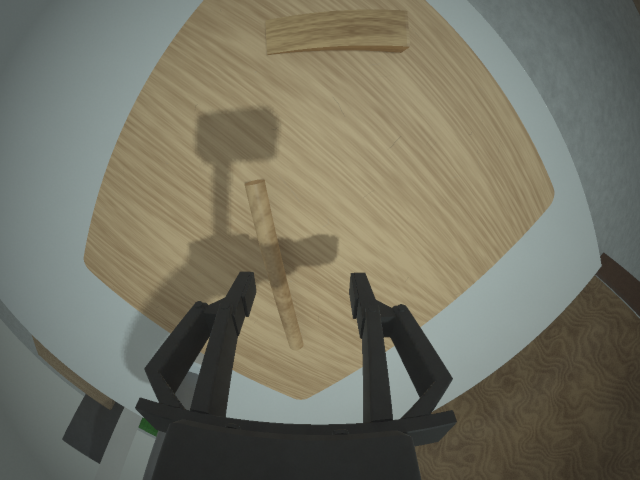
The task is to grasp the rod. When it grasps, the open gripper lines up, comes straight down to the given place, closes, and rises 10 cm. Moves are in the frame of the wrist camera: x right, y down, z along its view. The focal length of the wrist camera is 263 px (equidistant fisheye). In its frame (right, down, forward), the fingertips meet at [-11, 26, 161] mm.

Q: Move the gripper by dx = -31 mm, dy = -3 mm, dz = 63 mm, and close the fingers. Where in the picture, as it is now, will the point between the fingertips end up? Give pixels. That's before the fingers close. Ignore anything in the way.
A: [271, 266]

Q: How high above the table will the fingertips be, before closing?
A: 15 mm

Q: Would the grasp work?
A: No

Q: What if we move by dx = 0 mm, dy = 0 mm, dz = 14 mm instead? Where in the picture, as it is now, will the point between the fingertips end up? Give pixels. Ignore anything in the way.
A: [303, 279]

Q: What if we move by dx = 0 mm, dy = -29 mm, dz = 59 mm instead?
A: [306, 237]

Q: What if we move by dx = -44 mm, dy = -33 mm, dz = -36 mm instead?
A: [211, 226]

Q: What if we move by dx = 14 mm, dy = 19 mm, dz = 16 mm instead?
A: [323, 306]

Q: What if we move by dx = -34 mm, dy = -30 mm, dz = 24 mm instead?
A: [257, 234]

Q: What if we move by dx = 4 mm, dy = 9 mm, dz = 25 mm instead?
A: [310, 289]

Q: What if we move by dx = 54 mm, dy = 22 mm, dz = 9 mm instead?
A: [383, 312]
